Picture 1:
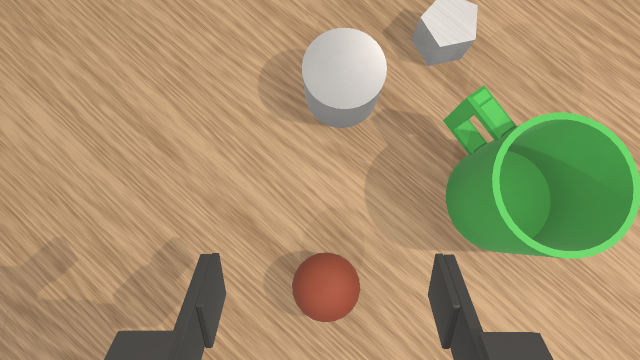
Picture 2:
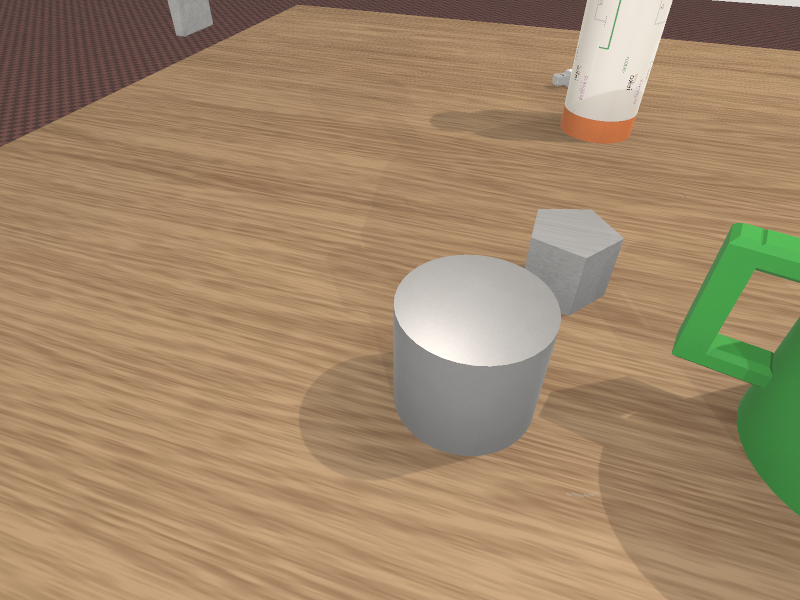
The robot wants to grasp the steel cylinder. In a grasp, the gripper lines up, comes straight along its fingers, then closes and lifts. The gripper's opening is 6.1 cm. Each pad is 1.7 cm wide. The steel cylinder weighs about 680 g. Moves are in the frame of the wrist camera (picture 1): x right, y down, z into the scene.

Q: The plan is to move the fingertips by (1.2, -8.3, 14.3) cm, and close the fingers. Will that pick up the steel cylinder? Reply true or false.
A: true

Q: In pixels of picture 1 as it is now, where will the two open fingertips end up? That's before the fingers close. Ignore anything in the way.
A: (293, 92) and (390, 92)

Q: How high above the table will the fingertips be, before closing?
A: 2.7 cm

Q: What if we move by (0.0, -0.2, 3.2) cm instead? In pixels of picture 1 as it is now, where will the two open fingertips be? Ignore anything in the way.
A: (243, 248) and (407, 248)

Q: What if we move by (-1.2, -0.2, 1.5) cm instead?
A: (196, 256) and (381, 256)
